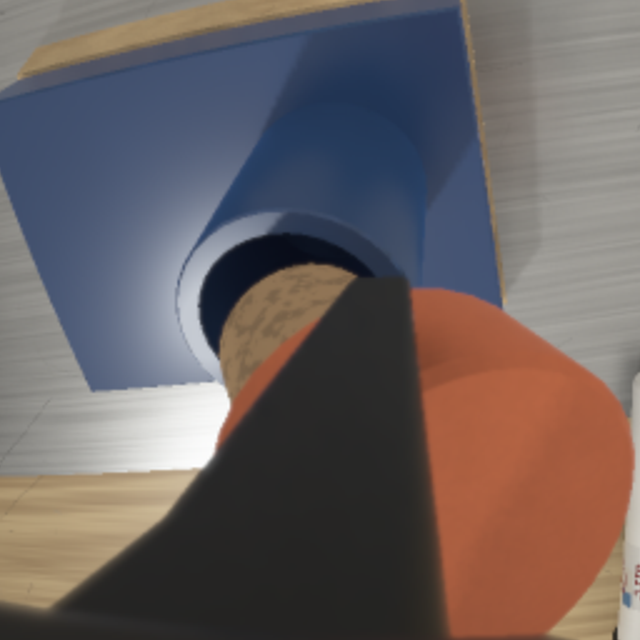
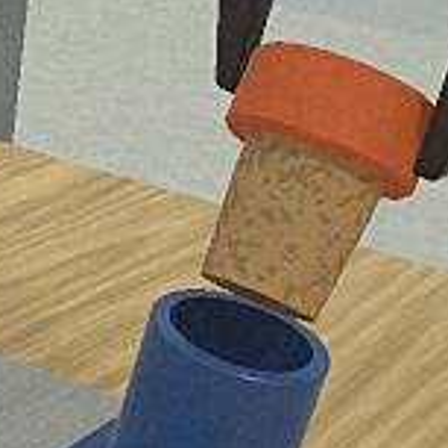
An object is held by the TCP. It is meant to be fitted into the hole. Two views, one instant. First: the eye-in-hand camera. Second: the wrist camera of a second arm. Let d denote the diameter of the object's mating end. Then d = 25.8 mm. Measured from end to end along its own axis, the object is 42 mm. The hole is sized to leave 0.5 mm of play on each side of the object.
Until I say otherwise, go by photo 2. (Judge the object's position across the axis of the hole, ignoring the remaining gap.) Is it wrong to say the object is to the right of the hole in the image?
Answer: No

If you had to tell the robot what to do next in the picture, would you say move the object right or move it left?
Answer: I'd say move it left.
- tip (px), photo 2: (257, 297)
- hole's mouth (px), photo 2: (241, 333)
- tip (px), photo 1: (305, 348)
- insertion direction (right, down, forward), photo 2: [-0.22, 0.89, 0.40]

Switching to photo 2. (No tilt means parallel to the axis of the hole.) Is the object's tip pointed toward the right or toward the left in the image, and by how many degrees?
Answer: Toward the left, 5°
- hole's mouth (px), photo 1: (294, 322)

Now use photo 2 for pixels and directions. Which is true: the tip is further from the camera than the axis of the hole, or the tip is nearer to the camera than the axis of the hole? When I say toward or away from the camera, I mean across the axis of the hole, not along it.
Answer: further

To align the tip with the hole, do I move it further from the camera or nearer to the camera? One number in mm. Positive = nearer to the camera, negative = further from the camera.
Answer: 2.5
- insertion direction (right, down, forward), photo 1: [-0.01, -0.47, 0.88]
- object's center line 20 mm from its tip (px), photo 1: (364, 425)
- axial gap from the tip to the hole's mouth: 6.4 mm
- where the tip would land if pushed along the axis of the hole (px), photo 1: (313, 319)
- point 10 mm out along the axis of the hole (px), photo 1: (281, 367)
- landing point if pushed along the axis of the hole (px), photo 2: (246, 329)
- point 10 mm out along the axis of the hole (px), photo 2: (257, 284)

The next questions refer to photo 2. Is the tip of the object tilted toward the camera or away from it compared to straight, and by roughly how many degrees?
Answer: Toward the camera, 28°

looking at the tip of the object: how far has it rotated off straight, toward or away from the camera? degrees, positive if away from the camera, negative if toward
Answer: -28°

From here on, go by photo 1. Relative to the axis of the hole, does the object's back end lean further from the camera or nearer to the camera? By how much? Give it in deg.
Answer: 17° nearer

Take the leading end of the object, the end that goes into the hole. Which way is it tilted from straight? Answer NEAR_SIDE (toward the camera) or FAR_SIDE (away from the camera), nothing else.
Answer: FAR_SIDE

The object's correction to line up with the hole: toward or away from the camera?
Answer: Away
